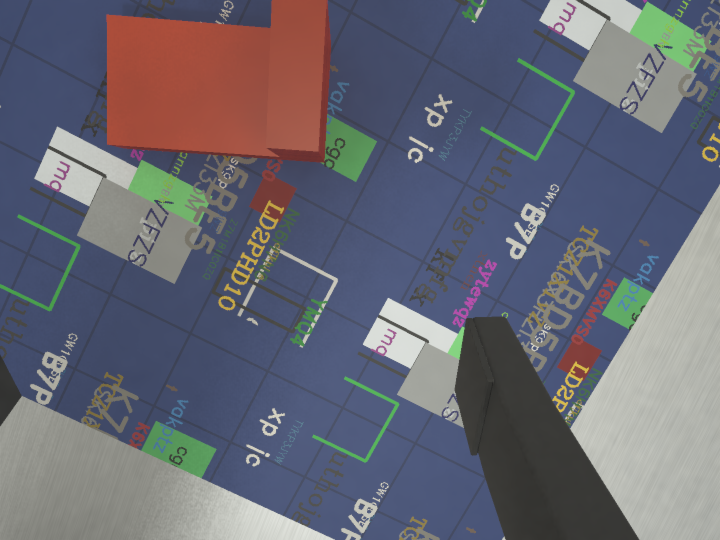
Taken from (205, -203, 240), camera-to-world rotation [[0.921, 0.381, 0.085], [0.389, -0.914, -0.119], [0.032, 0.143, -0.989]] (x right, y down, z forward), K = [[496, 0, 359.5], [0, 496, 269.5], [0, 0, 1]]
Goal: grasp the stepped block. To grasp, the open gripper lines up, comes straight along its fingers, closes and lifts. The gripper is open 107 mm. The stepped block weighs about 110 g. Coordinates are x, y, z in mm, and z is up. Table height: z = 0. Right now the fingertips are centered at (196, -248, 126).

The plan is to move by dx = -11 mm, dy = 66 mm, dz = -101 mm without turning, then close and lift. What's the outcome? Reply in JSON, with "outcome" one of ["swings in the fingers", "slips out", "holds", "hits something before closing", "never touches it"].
{"outcome": "holds"}

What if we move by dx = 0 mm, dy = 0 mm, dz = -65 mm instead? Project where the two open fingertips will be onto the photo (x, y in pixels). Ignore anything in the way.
(125, 302) and (419, 300)

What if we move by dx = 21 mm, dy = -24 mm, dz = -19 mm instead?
(97, 440) and (474, 434)

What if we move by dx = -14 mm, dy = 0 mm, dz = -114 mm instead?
(143, 269) and (376, 267)
